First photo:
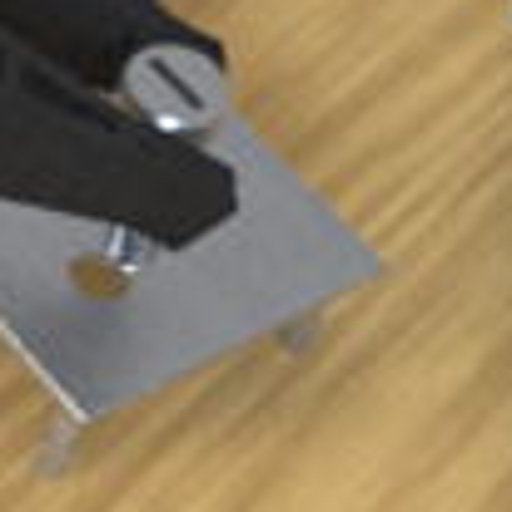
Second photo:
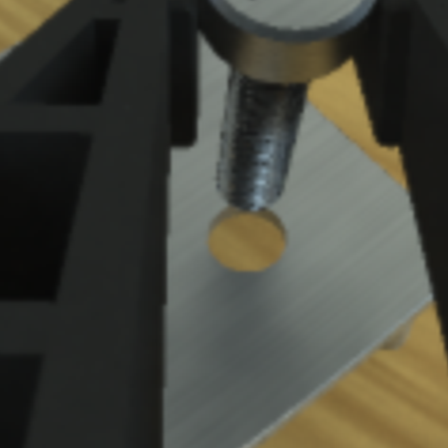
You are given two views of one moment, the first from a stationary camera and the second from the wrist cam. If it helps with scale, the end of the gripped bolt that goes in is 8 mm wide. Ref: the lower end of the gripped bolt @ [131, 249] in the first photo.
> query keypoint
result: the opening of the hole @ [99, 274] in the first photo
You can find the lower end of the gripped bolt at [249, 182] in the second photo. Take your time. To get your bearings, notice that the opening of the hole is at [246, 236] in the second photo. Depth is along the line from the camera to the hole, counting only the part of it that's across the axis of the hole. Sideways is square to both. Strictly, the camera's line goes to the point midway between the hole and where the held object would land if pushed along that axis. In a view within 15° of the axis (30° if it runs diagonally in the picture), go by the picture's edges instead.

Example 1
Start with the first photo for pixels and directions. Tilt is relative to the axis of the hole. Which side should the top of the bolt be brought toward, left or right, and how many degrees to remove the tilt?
Right, 5°

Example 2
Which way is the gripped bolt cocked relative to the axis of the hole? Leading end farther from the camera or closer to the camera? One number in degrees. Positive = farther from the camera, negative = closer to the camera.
4

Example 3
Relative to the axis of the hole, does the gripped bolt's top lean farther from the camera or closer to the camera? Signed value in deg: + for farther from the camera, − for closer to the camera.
-4
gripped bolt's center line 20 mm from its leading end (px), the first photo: [151, 172]
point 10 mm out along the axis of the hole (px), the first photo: [115, 236]
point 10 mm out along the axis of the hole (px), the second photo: [249, 194]
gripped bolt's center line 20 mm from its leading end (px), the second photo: [266, 95]
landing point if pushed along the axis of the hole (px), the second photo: [247, 216]
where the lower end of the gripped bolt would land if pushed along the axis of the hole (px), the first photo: [118, 279]

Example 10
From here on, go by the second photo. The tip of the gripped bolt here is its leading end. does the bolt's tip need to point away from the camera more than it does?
no
